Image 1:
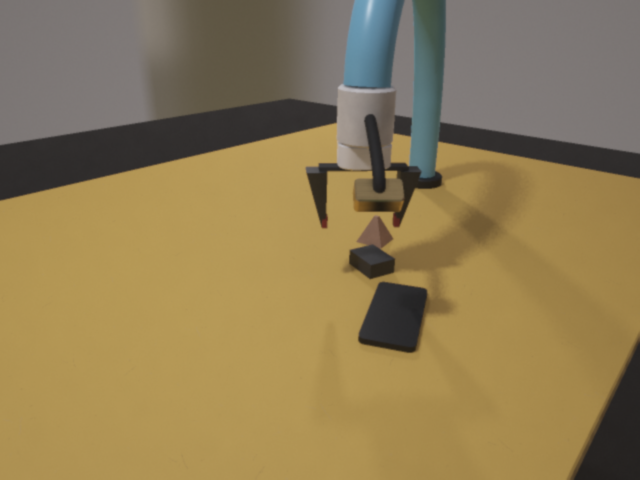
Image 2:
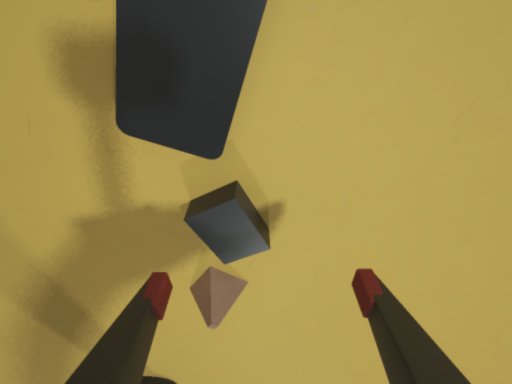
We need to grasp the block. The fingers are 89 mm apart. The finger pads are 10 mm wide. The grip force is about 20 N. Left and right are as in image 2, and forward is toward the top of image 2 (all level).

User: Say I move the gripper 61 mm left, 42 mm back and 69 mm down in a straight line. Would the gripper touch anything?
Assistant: Yes
